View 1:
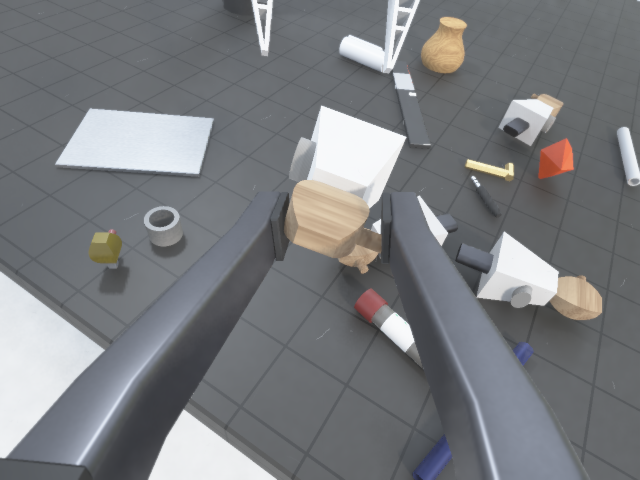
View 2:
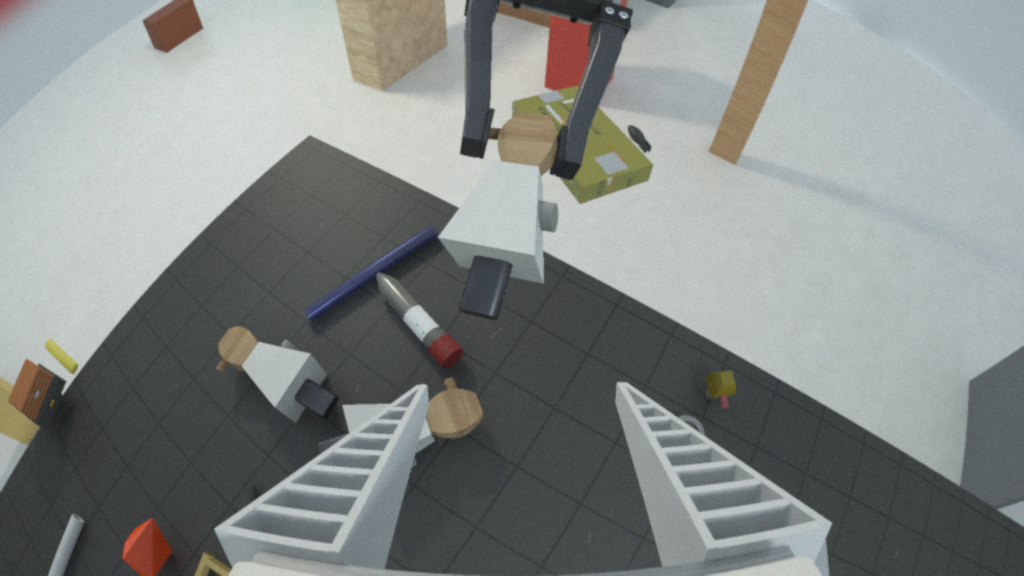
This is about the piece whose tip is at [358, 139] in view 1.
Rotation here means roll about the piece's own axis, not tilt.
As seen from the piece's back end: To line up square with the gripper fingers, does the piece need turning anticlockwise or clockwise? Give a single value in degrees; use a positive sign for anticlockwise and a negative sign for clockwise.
20
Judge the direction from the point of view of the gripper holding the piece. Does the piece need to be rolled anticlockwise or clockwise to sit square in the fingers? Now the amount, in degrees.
Anticlockwise, 20°
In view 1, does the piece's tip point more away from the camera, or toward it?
Away
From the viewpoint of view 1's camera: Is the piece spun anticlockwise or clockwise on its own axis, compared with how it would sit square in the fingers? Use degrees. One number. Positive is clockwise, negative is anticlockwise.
20
